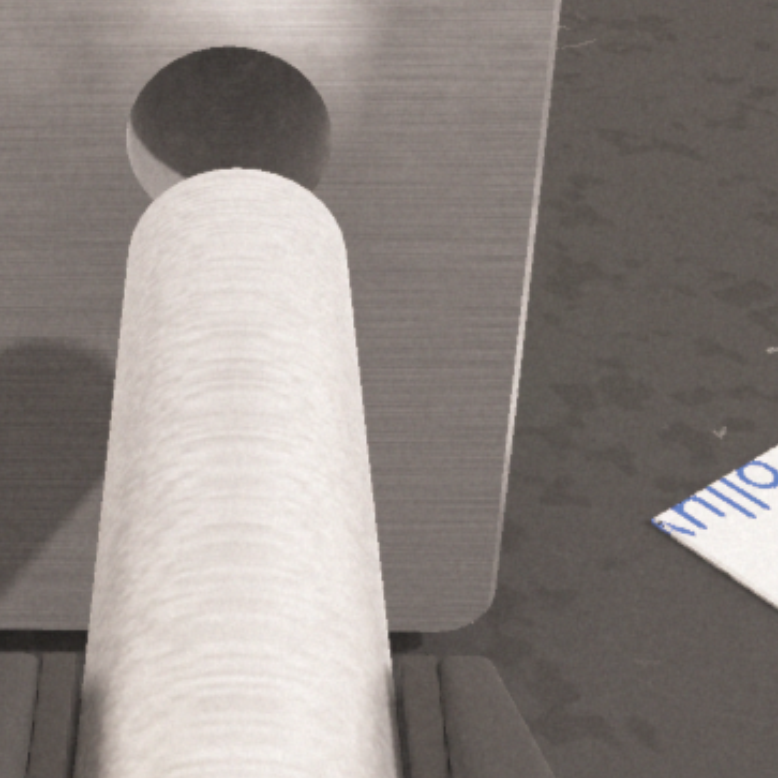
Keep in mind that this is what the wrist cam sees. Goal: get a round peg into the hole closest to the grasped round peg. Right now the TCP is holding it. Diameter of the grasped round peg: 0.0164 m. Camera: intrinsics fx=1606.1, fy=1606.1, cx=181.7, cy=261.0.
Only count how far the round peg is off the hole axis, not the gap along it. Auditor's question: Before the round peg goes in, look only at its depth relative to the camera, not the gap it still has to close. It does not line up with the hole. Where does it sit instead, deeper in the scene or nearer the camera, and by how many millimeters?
Deeper in the scene, 4 mm

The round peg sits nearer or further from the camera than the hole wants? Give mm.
Further, 4 mm.

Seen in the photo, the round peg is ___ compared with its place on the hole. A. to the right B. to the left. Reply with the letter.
A

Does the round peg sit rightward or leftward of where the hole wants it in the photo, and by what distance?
Rightward, 1 mm
